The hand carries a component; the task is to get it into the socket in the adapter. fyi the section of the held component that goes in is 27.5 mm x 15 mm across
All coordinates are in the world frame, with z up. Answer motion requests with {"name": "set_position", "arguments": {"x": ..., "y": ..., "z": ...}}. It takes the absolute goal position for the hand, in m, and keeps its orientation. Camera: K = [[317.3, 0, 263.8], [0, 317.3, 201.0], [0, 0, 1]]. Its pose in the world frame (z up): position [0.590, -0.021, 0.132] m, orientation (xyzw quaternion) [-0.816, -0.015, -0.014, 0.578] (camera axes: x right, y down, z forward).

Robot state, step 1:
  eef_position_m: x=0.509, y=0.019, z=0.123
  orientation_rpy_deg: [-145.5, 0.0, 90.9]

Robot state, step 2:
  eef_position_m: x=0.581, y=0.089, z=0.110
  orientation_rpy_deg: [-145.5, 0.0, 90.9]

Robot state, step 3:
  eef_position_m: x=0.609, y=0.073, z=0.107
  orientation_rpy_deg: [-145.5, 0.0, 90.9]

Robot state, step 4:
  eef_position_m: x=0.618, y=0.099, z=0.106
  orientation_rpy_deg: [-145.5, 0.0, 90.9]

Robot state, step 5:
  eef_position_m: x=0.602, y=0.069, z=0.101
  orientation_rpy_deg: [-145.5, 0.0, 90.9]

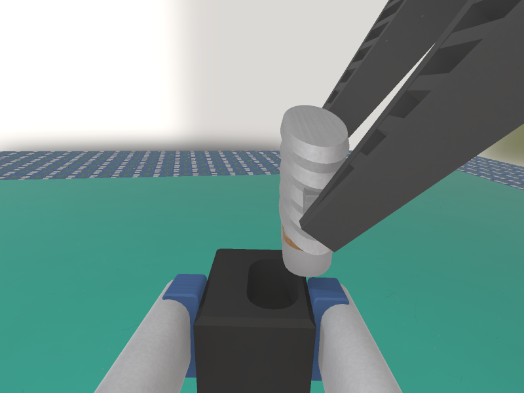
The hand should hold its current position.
{"name": "set_position", "arguments": {"x": 0.602, "y": 0.069, "z": 0.101}}

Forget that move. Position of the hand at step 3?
x=0.609, y=0.073, z=0.107

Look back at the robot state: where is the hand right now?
x=0.602, y=0.069, z=0.101

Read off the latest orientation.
[-145.5, 0.0, 90.9]
